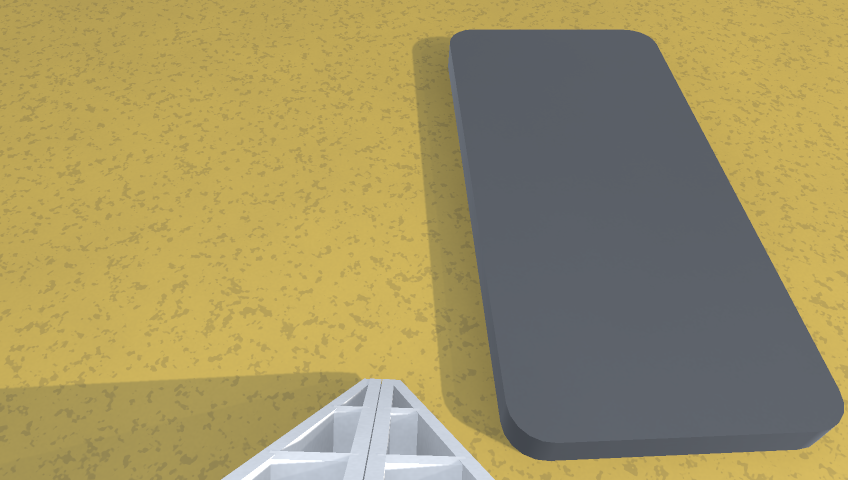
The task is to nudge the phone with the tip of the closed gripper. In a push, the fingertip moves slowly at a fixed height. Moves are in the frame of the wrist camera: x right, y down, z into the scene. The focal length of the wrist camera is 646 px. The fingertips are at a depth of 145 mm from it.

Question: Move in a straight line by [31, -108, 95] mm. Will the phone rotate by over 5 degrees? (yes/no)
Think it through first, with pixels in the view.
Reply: The push goes from [381, 395] to [481, 43].
In the view, it goes mostly up.
The center of mass is at [596, 189].
The push's line passes left of the center of mass.
Pushing up, left of the center of mass, turns it clockwise.
Answer: yes
